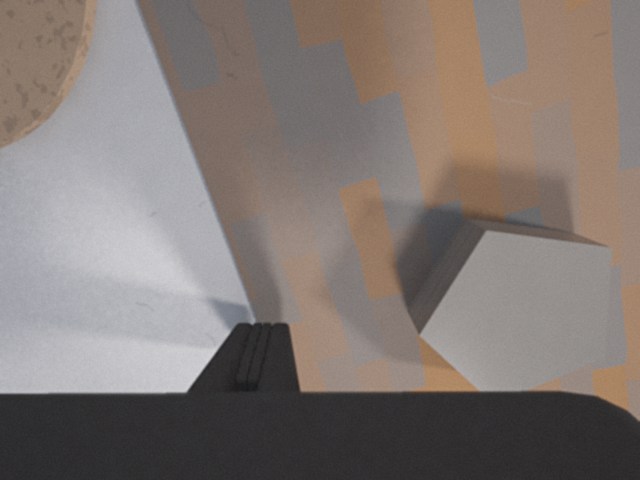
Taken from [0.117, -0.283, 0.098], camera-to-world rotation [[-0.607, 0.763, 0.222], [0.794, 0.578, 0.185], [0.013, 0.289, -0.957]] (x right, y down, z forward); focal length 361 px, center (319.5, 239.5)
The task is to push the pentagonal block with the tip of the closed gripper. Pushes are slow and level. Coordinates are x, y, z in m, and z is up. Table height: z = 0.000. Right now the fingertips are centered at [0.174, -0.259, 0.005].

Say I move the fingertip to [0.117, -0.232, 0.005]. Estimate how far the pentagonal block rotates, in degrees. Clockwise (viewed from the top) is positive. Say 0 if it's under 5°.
16
